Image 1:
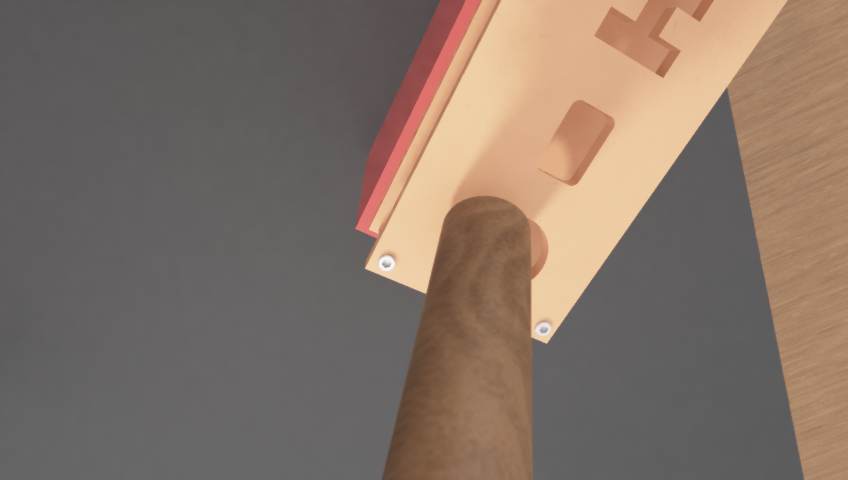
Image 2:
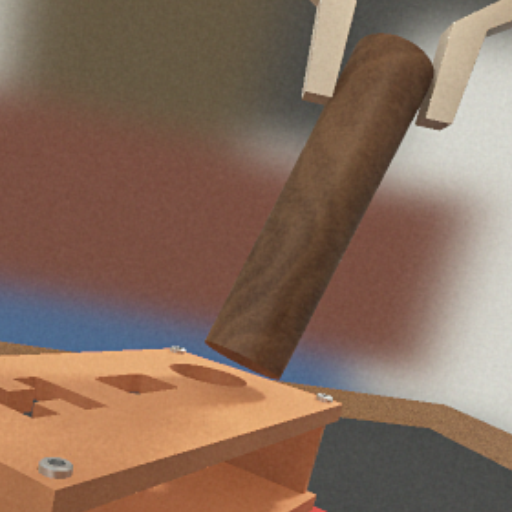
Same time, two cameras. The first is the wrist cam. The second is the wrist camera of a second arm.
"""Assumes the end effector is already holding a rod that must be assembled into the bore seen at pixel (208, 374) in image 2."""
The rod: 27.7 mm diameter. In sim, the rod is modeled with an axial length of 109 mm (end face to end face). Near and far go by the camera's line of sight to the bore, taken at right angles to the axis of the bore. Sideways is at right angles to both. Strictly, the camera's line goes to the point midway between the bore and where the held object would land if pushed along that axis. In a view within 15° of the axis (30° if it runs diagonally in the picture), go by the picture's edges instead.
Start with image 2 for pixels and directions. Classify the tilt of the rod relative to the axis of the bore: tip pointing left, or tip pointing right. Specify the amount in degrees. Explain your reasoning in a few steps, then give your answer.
Tip at (241, 360)
50 mm back along its center line: (311, 225)
If it were straight, that would be at (279, 204)
The difference has a component of 37.6 px right
At about 3.15 px/mm, that's 37.6 / 3.15 = 11.9 mm
Its tail end leans asin(11.9 / 50) = 14° that way, so its tip points left
=> Left, 14 degrees
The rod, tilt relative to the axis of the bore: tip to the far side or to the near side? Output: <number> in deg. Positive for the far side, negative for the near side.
-16
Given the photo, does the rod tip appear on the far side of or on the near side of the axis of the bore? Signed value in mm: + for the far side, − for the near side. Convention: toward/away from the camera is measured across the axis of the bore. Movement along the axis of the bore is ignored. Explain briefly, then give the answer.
Image 2: tip at (241, 360), bore at (208, 374)
Image 1: tip at (485, 233), bore at (508, 253)
Let g be the gap along the axis, d the offset away from image 2's camera, and s the offset to the right in image 2
s ≈ 10.0 mm
In image 2 it looks 6.9 mm out along the axis: 0.98 g + 0.19 d = 6.9
In image 1 it looks -8.9 mm out along the axis: 0.47 g + 0.77 d - 0.43 s = -8.9
Solving: g = 9.3 mm, d = -11.7 mm
=> -11.7
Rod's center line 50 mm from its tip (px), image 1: (470, 362)
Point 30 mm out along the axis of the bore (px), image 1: (532, 297)
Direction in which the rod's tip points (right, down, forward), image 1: [0.17, -0.61, 0.77]
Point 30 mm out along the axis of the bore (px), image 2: (227, 289)
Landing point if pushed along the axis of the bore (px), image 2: (235, 387)
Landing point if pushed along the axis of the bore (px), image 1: (480, 222)
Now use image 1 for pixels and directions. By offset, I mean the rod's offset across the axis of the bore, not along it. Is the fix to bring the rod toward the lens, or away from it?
Away from the lens, 15.1 mm.
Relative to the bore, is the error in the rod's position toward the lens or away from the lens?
Toward the lens
